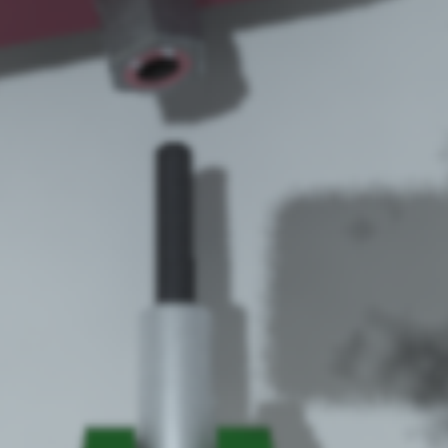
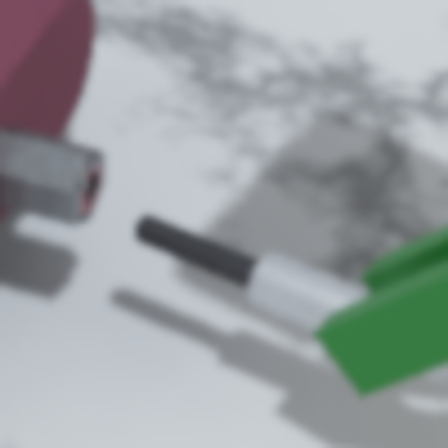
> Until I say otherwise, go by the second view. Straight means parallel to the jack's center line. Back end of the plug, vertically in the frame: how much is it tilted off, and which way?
7°, down

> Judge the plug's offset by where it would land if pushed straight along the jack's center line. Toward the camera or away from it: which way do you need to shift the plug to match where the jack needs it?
Toward

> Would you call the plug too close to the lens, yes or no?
No

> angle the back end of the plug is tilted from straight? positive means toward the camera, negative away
+7°

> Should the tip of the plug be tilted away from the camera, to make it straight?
No

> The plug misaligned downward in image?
Yes

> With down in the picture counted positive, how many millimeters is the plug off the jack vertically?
3 mm
